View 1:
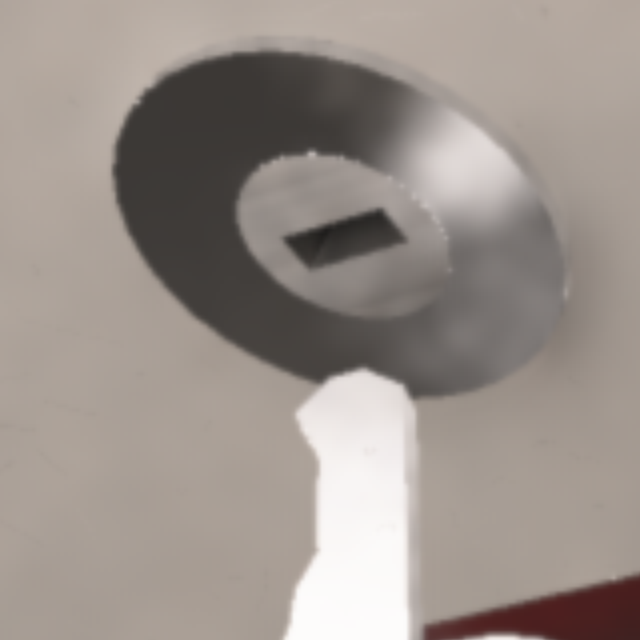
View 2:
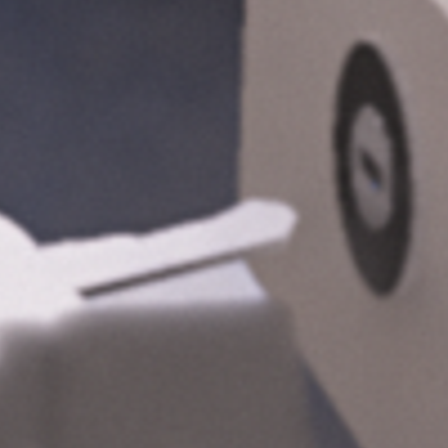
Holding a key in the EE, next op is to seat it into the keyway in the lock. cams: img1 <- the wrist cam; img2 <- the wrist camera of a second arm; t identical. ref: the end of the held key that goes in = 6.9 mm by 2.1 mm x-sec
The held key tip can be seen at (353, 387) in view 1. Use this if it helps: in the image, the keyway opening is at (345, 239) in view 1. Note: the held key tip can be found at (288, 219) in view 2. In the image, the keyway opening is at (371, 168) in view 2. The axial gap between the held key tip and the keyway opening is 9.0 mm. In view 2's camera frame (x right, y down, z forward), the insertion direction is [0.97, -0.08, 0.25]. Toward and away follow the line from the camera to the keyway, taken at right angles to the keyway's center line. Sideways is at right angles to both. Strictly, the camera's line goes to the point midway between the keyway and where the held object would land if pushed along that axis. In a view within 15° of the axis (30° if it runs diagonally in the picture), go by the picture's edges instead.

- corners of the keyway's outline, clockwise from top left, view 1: (280, 237), (382, 206), (409, 241), (309, 271)
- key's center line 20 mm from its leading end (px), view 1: (350, 584)
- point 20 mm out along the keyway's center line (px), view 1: (239, 454)
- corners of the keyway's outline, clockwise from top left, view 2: (360, 142), (383, 170), (381, 195), (359, 167)
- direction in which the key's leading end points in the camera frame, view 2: [0.83, -0.20, 0.53]
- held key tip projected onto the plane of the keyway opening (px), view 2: (369, 212)
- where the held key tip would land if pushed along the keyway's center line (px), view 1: (394, 296)
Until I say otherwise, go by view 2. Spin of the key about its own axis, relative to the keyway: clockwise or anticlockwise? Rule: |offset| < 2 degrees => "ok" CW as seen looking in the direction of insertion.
clockwise
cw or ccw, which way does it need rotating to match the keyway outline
ccw
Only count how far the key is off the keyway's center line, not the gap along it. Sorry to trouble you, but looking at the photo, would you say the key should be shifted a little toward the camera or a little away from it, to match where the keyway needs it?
toward
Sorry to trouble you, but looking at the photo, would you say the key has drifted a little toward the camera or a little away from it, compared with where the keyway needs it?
away
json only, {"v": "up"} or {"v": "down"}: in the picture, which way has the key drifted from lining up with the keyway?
{"v": "down"}
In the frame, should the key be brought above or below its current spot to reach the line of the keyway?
Above
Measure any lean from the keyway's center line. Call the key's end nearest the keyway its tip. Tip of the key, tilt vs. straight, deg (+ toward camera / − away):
-18°
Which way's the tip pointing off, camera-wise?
Away from the camera.
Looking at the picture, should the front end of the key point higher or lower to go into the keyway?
lower
